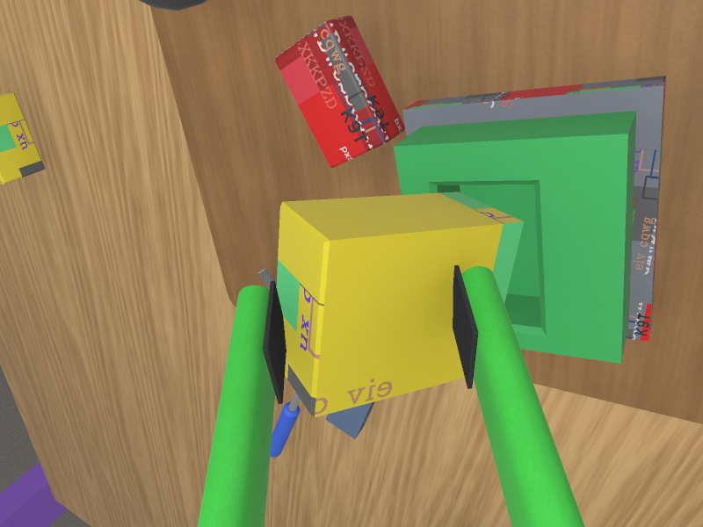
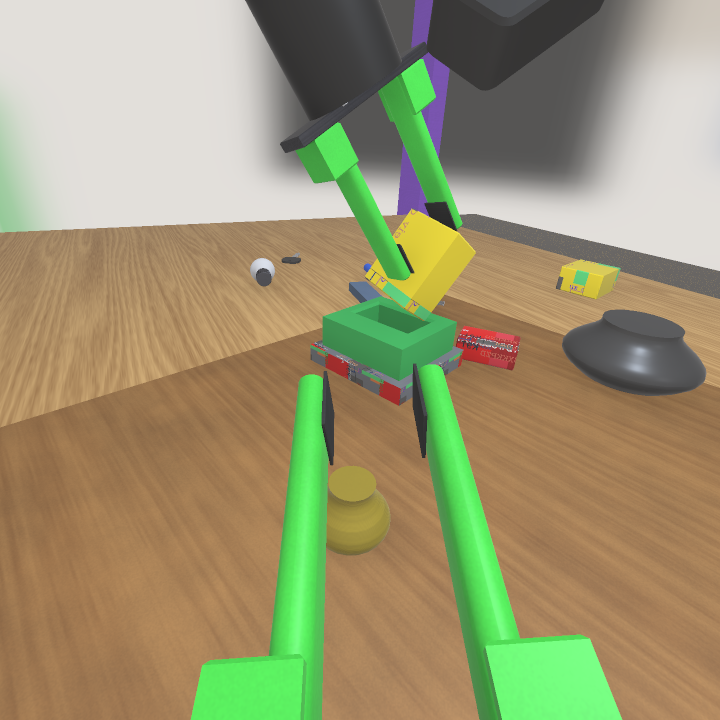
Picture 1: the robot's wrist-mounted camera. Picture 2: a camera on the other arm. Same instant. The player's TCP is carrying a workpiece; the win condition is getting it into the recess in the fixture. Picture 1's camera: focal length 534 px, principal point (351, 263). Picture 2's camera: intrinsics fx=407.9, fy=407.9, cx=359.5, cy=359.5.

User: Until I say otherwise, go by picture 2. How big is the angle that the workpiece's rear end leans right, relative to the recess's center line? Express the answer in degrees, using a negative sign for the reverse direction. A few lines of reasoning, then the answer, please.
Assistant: Leading end at (393, 299)
50 mm back along its center line: (434, 243)
If it were straight, that would be at (399, 231)
The difference has a component of 36.3 px right
At about 1.41 px/mm, that's 36.3 / 1.41 = 25.7 mm
Its rear end leans asin(25.7 / 50) = 31° that way, so its leading end points left
Final answer: 31
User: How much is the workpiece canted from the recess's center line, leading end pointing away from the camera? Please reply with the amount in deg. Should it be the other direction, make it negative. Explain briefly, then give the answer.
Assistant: If it were straight, the workpiece would be seen about 70° from end-on
It's seen about 87° from end-on
Its rear end leans 87 - 70 = 17° farther from the camera, so its leading end points closer to the camera
Final answer: -17
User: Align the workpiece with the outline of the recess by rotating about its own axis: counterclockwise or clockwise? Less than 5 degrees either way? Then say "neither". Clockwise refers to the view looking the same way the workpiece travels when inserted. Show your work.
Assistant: Across its leading end, its midline runs from (375, 285) to (413, 314)
Matched to the recess, that would run from (372, 283) to (416, 316)
So it's rolled about 10° clockwise
Final answer: Counterclockwise
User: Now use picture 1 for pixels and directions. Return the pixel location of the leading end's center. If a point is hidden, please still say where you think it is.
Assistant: (475, 280)
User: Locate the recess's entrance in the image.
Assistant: (488, 260)
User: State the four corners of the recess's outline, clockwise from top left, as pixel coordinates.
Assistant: (434, 187), (532, 186), (540, 330), (452, 319)
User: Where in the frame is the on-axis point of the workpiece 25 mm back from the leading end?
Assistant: (410, 290)
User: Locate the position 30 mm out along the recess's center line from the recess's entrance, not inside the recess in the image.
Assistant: (457, 307)
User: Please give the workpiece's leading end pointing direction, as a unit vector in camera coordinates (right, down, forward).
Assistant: [0.88, -0.11, 0.47]
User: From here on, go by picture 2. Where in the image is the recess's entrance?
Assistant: (392, 315)
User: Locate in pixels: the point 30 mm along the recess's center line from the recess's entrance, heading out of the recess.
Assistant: (395, 278)
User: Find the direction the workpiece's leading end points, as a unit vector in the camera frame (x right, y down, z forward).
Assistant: [-0.58, 0.79, 0.21]
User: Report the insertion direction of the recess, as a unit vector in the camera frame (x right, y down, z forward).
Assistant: [-0.05, 0.88, 0.47]
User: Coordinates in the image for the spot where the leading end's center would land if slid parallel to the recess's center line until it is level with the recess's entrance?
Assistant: (392, 315)
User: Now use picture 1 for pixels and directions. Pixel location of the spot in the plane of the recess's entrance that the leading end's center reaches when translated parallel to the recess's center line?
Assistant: (488, 260)
